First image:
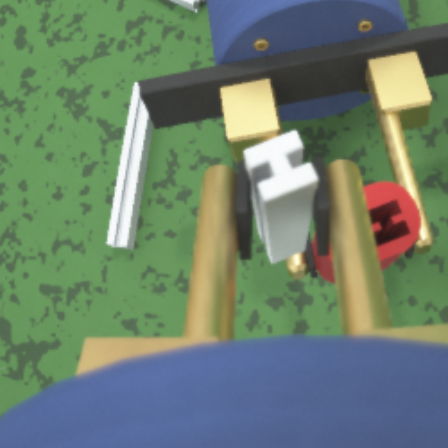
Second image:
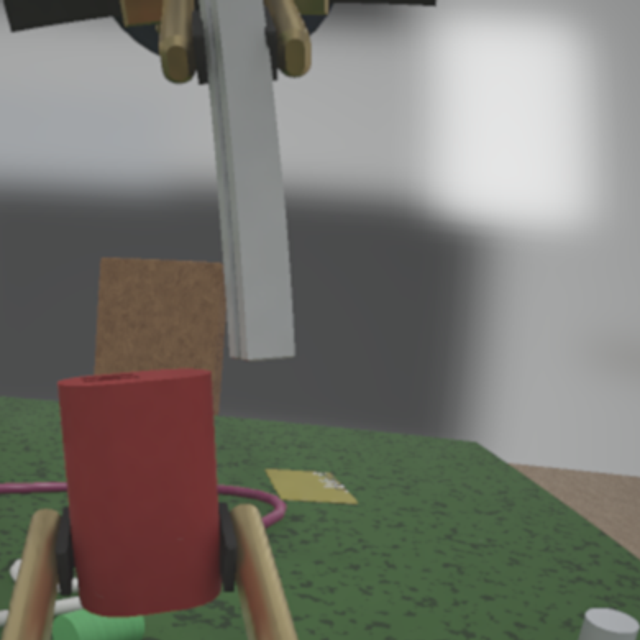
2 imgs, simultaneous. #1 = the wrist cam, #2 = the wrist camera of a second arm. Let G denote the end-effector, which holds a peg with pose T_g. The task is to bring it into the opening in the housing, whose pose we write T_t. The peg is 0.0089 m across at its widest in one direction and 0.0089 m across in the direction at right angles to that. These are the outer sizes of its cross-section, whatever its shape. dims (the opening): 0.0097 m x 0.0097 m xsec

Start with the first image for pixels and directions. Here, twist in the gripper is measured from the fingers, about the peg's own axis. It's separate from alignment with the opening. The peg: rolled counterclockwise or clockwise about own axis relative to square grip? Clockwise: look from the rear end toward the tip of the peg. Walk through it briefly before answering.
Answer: Across its tip, its midline runs from (265, 248) to (297, 235)
Square in the fingers, that would run from (263, 242) to (299, 241)
So it's rolled about 20° counterclockwise
Final answer: counterclockwise
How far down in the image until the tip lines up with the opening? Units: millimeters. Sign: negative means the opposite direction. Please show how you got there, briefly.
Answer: Tip at (281, 241), opening at (386, 223)
Gap along the axis ≈ 1.8 mm
Pushed straight in, it lands at (281, 242)
Its miss has a component of 19.3 px down in the image
Scale that way ≈ 3.87 px/mm
Offset = 19.3 / 3.87 = 5.0 mm
Final answer: -5.0
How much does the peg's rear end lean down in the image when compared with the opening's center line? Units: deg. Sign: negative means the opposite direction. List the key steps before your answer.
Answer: Tip at (281, 241)
50 mm back along its center line: (281, 196)
If it were straight, that would be at (279, 198)
The difference has a component of 2.6 px up in the image
At about 5.32 px/mm, that's 2.6 / 5.32 = 0.5 mm
Its rear end leans asin(0.5 / 50) = 1° that way, so its tip points down in the image
Final answer: -1
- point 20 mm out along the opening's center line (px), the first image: (398, 206)
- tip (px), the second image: (261, 357)
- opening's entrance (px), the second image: (109, 377)
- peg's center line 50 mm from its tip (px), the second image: (240, 85)
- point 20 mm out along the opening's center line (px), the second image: (101, 264)
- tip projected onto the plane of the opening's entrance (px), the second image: (262, 367)
